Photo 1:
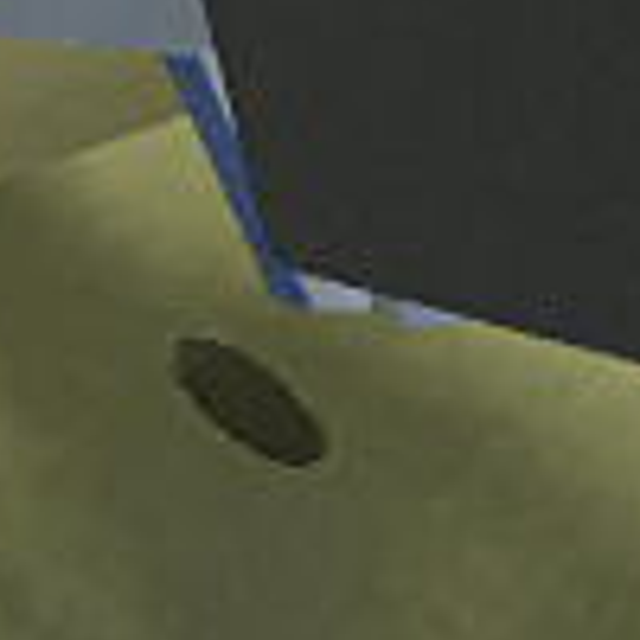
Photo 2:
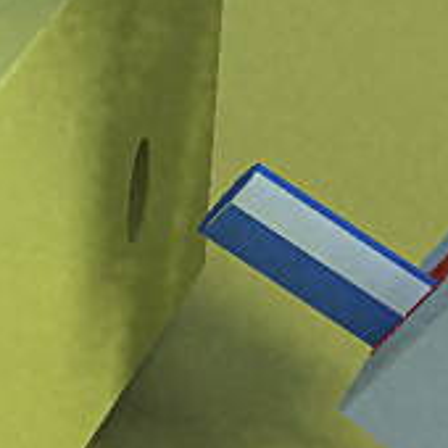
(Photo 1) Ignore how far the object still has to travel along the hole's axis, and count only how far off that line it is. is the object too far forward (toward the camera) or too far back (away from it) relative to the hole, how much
too far forward, 2 mm
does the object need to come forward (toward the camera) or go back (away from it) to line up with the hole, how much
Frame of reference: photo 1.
back, 2 mm
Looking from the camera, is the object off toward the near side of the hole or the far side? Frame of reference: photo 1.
Near side
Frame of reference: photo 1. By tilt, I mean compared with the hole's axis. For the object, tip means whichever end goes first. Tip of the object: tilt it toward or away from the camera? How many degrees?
Away, 18.2°
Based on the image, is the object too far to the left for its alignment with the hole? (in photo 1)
No
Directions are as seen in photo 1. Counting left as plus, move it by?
4 mm
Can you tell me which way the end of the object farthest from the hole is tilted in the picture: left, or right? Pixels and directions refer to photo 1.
Left
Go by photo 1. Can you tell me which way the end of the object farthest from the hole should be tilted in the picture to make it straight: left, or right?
Right
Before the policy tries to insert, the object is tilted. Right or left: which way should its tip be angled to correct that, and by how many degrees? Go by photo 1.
Left, 27.5 degrees
